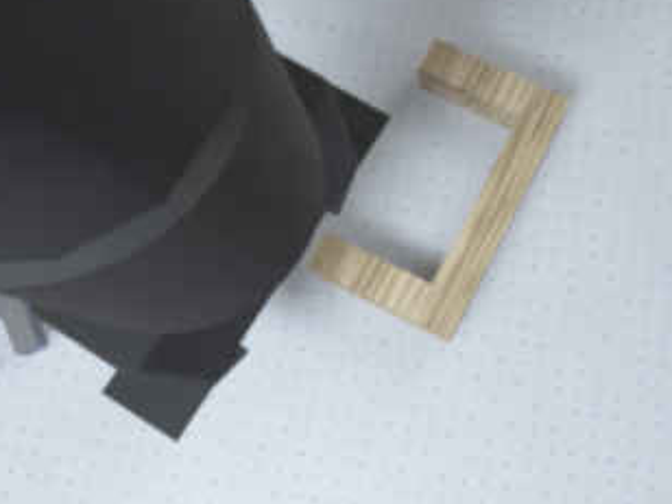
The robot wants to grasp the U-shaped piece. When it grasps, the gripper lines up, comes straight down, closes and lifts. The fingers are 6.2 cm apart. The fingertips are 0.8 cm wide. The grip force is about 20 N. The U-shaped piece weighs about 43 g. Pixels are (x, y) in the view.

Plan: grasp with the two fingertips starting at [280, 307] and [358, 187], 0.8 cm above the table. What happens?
It's held firmly, and lifts cleanly.
